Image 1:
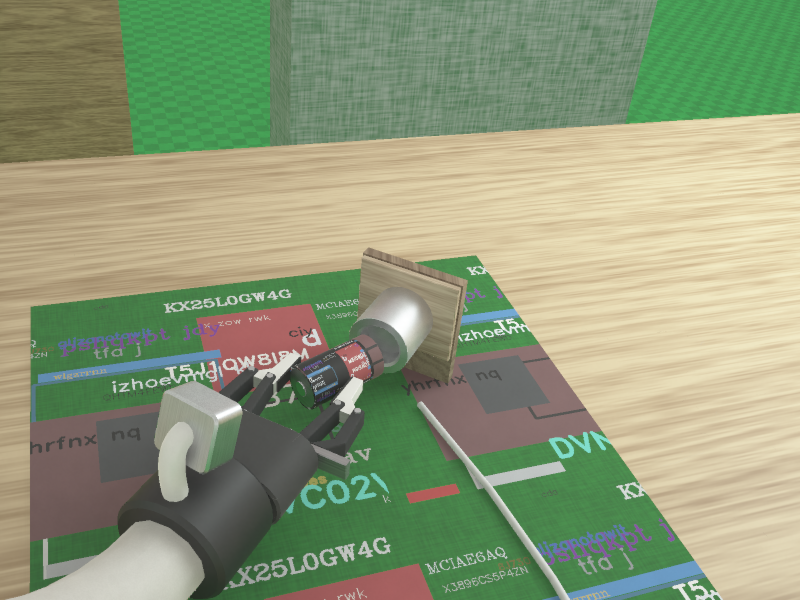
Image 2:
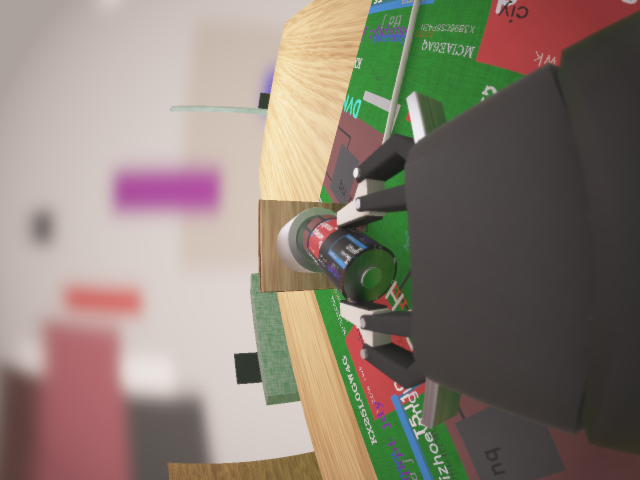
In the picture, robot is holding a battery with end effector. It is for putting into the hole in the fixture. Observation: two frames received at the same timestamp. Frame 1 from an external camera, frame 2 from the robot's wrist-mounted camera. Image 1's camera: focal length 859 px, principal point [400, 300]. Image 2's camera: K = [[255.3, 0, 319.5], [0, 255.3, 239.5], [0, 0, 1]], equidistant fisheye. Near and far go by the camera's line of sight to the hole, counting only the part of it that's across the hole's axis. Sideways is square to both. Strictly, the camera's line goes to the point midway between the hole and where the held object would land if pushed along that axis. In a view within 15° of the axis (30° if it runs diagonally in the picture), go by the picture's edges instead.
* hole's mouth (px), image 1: [377, 346]
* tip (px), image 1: [370, 355]
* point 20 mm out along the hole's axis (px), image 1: [365, 361]
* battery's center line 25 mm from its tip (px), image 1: [343, 368]
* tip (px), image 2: [325, 237]
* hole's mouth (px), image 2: [320, 239]
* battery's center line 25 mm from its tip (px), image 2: [340, 250]
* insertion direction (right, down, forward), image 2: [-0.33, 0.10, 0.94]
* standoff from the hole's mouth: 13.0 mm
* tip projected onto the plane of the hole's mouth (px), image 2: [319, 239]
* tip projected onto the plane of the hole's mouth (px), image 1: [378, 345]
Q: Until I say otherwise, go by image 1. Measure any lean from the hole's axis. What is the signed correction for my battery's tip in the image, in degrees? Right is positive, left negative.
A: -22°
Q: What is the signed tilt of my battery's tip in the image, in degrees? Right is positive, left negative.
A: 22°
